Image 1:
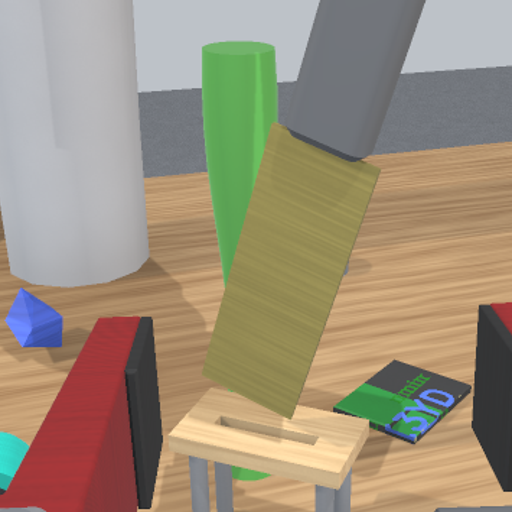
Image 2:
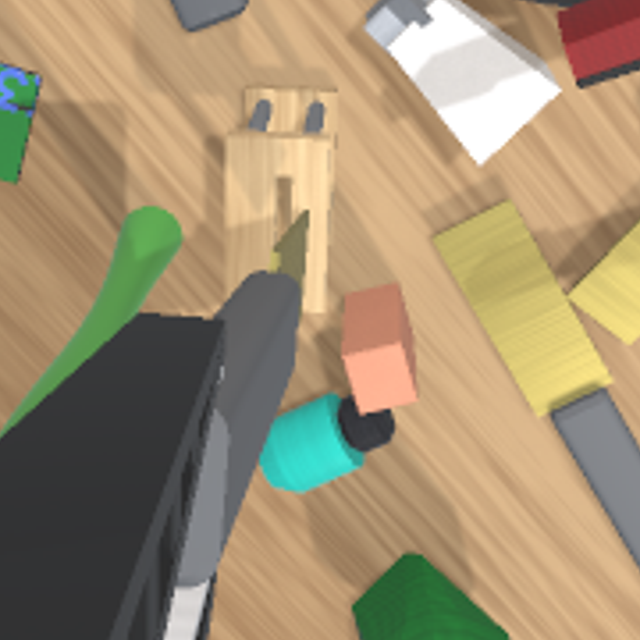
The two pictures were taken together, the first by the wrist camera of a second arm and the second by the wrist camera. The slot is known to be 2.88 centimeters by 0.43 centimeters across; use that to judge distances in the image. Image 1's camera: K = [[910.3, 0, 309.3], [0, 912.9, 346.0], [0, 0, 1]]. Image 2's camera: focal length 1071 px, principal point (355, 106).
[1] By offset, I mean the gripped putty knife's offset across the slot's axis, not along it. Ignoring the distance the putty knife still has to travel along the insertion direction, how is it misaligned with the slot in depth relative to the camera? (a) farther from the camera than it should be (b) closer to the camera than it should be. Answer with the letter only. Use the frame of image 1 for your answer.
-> b
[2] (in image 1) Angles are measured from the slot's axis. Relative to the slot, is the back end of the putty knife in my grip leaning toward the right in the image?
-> Yes
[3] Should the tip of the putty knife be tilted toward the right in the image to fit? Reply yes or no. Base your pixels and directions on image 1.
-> yes
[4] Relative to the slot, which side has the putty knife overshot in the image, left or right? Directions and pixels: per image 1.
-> Left
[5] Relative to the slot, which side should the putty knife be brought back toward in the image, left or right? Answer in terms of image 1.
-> Right
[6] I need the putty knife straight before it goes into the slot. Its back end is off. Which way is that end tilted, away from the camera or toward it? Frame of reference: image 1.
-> Toward the camera.
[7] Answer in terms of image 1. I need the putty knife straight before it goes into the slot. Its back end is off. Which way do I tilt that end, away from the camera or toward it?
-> Away from the camera.
